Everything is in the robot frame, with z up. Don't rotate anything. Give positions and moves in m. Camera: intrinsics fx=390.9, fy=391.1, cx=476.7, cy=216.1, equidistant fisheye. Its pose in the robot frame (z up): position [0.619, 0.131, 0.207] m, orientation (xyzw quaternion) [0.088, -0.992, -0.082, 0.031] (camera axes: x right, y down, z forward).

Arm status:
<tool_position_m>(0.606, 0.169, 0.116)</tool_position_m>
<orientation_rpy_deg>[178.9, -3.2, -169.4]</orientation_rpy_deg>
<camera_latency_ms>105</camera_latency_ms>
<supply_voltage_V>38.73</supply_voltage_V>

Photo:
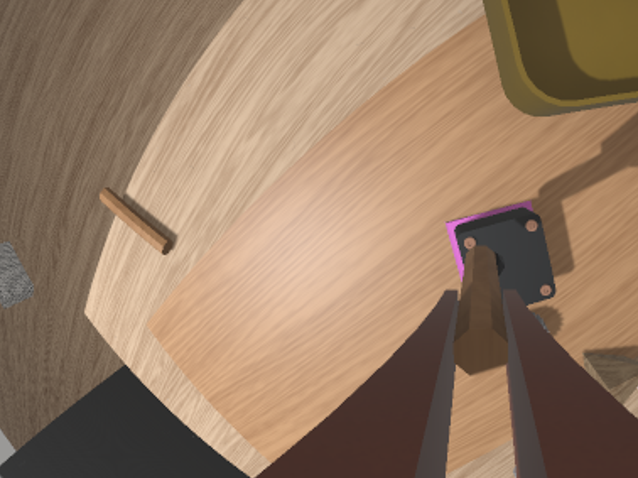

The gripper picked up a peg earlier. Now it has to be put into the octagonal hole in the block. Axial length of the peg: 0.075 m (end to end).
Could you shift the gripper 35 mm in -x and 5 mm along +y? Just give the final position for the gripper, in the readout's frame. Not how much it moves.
(0.571, 0.174, 0.116)

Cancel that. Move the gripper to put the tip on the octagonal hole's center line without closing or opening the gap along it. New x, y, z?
(0.594, 0.180, 0.116)
